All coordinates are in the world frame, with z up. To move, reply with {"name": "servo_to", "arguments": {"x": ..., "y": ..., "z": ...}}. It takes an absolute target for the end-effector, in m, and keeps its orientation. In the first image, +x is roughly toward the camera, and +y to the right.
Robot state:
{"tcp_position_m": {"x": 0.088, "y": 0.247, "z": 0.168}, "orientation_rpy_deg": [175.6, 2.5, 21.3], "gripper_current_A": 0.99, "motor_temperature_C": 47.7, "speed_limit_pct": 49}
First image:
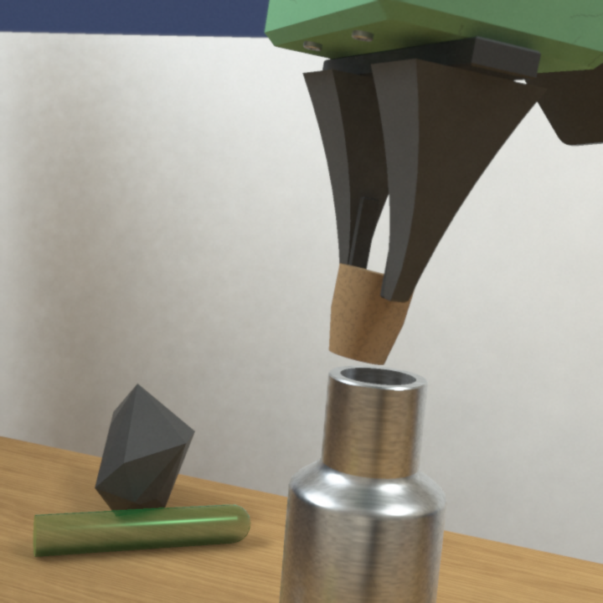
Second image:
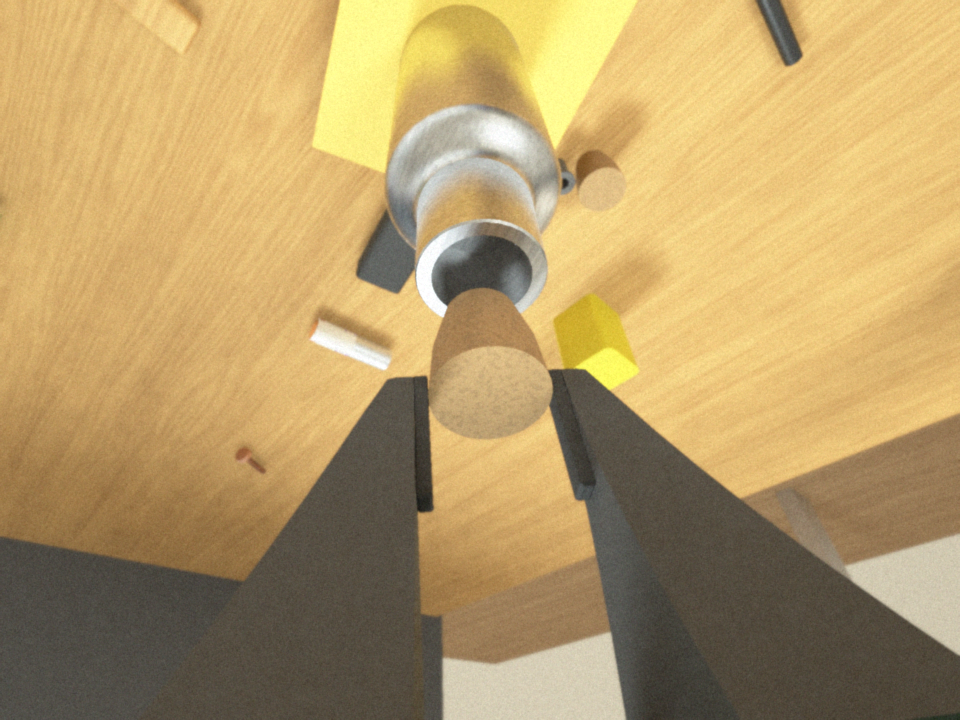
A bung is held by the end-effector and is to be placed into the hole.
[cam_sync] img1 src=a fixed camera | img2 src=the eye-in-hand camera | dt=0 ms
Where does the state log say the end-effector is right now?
{"x": 0.088, "y": 0.247, "z": 0.168}
